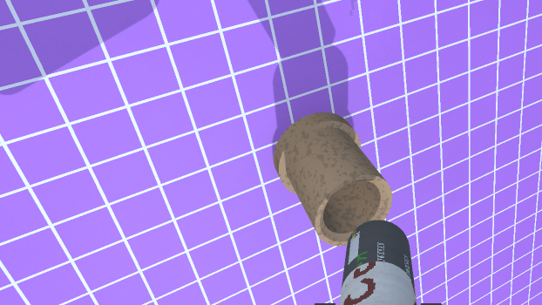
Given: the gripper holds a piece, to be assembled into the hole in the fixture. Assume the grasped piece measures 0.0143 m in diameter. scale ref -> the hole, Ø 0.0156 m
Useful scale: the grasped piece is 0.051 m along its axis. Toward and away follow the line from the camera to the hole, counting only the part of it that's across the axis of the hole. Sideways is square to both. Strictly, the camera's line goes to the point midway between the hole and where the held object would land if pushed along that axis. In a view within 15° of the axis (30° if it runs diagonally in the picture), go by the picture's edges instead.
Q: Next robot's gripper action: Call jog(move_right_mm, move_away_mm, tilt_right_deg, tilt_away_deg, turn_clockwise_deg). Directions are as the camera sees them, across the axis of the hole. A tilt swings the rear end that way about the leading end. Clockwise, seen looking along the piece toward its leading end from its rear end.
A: jog(0.3, -1.9, 16, 28, 0)
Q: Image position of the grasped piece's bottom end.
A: (378, 249)
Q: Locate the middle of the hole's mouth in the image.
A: (355, 211)
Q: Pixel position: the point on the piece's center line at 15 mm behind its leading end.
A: (378, 289)
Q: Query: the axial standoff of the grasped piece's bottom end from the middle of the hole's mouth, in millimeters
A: 11.4 mm
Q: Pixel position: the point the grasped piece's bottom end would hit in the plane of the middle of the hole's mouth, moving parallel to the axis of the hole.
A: (357, 216)
